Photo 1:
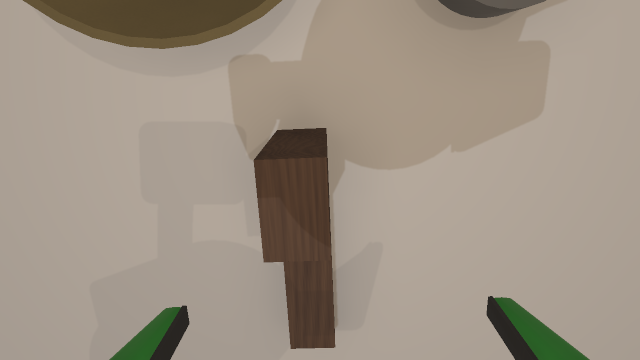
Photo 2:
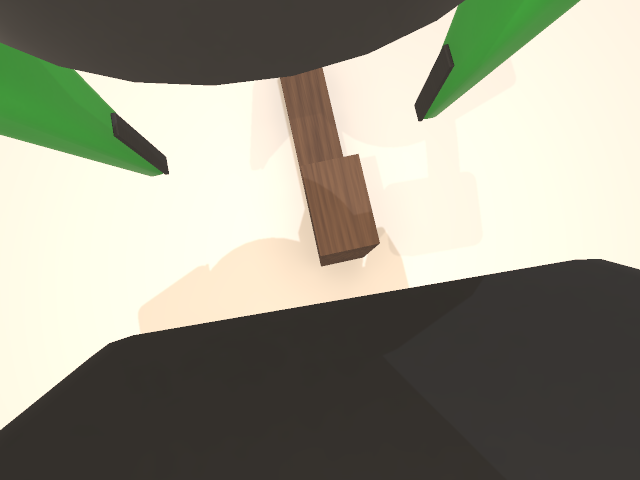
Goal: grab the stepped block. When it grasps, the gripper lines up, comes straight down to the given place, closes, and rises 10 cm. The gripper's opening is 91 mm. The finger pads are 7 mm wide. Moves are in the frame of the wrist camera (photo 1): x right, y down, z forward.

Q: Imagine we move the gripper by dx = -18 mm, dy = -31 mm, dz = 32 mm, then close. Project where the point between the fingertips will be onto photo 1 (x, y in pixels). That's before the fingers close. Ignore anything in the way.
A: (285, 202)

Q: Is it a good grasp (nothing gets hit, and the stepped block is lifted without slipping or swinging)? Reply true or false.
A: true
